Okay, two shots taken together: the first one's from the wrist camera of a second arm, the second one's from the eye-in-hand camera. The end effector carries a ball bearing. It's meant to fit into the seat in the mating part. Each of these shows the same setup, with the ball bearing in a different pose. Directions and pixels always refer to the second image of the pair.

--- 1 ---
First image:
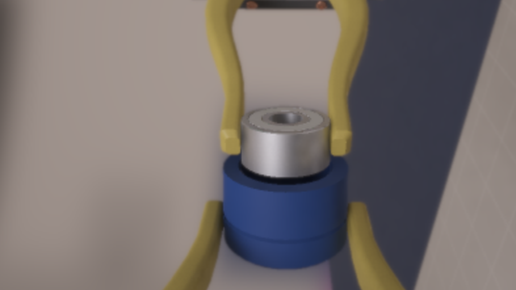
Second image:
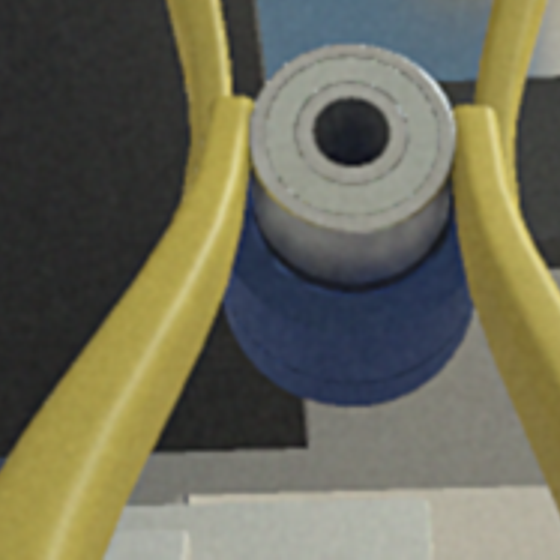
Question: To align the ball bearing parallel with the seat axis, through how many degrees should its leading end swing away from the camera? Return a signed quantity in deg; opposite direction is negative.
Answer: 0

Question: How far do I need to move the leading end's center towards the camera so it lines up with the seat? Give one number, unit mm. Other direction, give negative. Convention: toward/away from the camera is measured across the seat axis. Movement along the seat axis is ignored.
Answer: 0.0

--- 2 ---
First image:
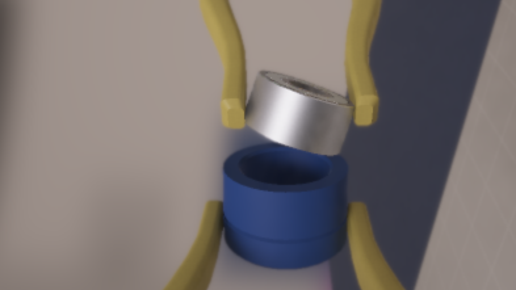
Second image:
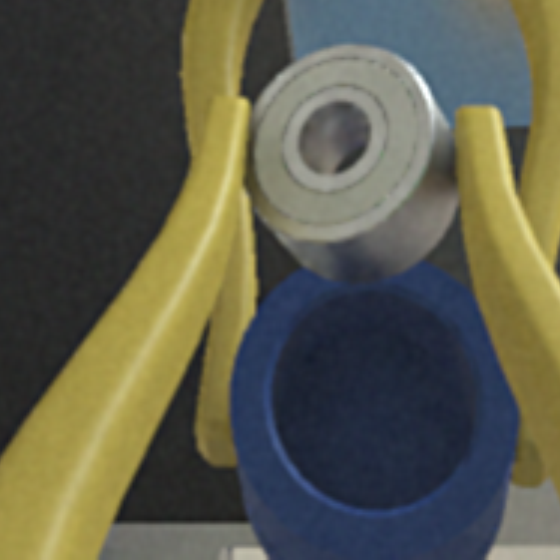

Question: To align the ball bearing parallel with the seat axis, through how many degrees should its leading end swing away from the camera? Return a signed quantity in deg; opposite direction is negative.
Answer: -5

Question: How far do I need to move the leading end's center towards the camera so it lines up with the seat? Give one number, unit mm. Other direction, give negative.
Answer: 20.1

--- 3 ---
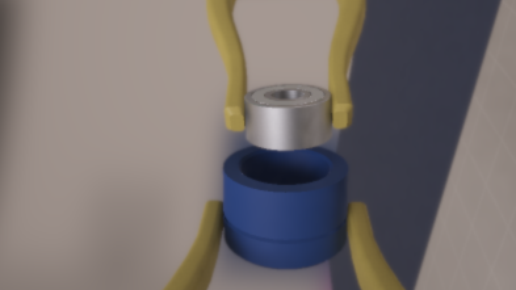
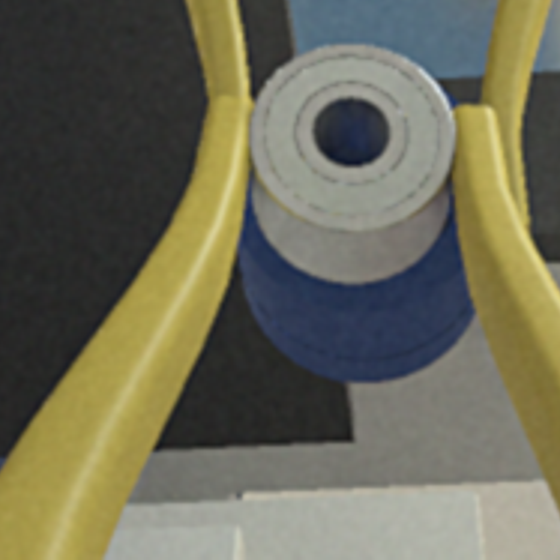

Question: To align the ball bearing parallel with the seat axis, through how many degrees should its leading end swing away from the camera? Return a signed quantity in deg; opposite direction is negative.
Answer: 0

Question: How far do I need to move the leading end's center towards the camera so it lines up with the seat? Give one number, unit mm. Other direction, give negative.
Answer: -5.4

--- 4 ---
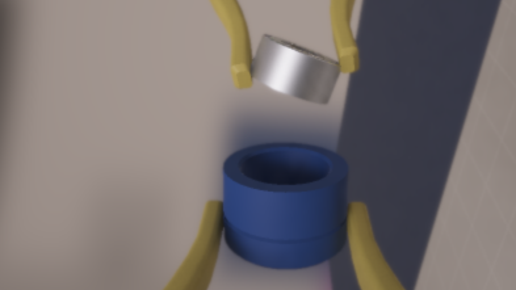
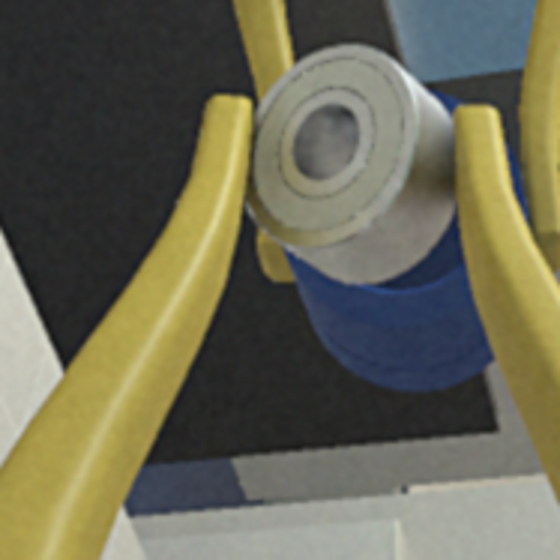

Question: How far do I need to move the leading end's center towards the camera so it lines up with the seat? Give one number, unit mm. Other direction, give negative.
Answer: -8.6

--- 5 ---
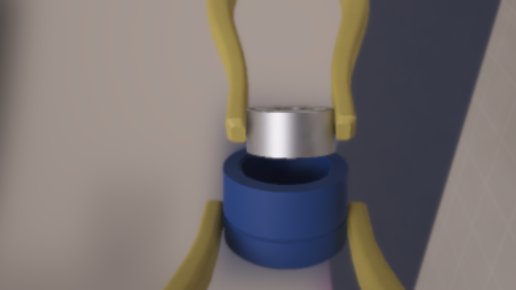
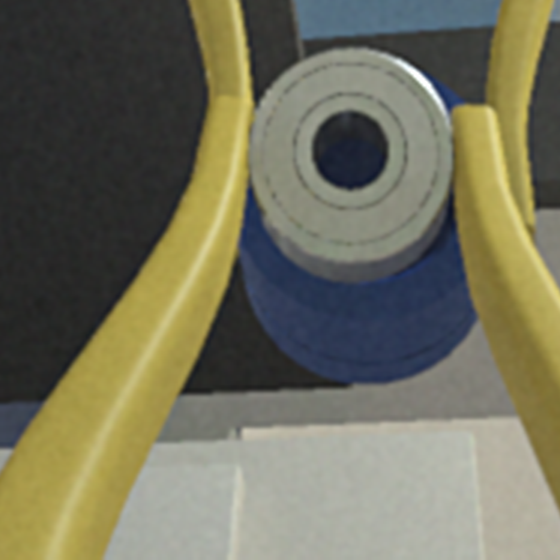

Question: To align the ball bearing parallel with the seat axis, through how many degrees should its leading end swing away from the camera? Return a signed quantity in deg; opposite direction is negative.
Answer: -12

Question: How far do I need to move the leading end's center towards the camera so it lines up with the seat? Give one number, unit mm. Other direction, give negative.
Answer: -1.6

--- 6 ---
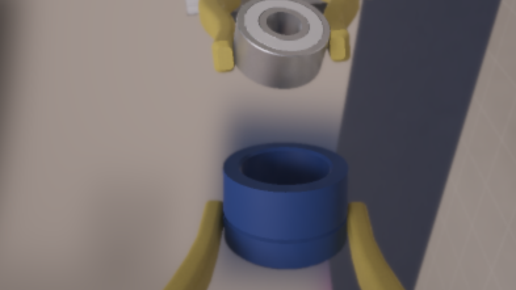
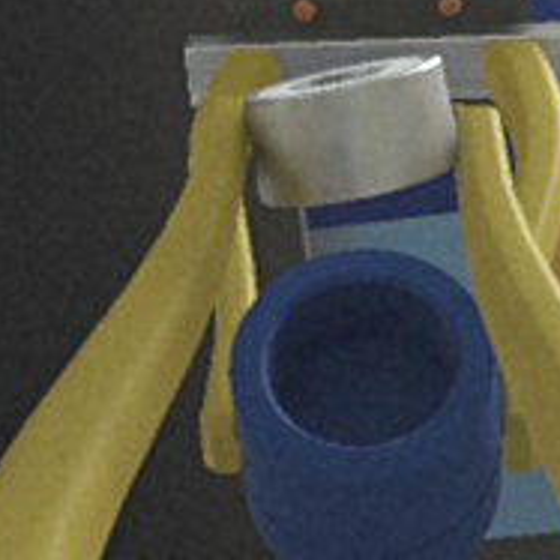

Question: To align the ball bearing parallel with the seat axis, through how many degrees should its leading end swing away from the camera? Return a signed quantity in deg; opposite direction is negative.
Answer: 32

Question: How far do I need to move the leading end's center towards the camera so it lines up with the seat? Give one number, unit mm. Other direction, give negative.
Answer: -2.2
